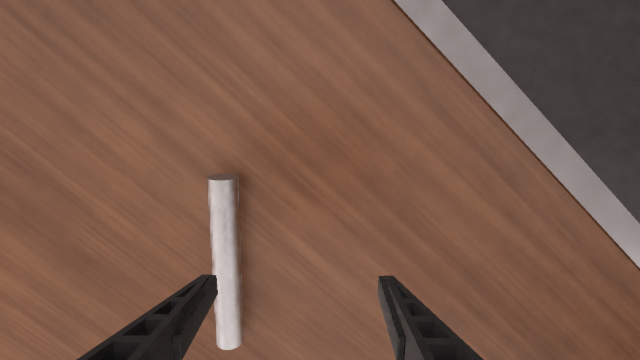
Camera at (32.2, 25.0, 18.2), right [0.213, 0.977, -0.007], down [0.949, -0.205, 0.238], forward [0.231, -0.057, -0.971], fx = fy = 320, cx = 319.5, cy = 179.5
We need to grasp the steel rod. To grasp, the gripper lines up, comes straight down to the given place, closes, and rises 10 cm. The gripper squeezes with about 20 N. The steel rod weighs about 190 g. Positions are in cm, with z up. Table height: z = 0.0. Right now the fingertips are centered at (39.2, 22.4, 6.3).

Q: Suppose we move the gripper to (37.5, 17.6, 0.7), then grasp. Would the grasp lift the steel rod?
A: Yes.

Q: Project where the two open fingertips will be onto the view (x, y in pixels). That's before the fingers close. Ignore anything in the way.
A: (160, 220) and (275, 220)

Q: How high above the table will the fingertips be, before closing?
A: 0.7 cm

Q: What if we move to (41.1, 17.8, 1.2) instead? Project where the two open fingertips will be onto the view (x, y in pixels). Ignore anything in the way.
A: (179, 279) and (292, 280)

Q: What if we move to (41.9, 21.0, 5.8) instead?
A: (208, 335) and (356, 336)

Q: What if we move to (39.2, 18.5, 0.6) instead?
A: (183, 244) and (296, 244)

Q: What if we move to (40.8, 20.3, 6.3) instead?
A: (180, 325) and (335, 326)

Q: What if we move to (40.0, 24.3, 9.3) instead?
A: (250, 344) and (454, 345)

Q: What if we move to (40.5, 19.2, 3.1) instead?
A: (185, 282) and (311, 283)
